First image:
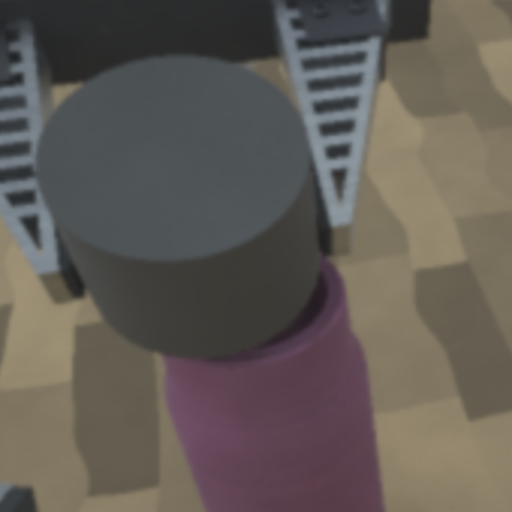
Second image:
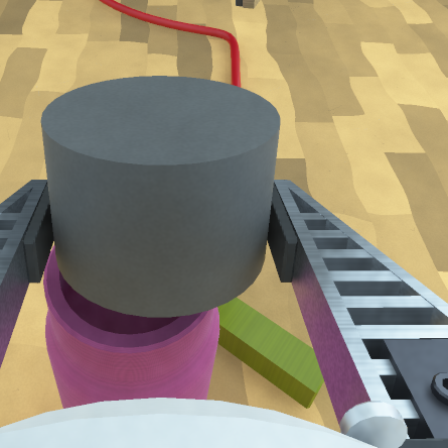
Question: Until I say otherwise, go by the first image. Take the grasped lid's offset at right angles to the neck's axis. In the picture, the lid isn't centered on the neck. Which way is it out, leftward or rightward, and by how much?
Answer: Leftward, 6.5 mm

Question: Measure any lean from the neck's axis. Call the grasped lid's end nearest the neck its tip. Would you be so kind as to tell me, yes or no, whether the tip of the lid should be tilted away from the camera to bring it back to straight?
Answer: No

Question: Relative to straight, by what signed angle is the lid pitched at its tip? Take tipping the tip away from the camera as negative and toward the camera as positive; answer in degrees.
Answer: -16°

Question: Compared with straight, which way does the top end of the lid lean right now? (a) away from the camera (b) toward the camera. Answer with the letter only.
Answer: b
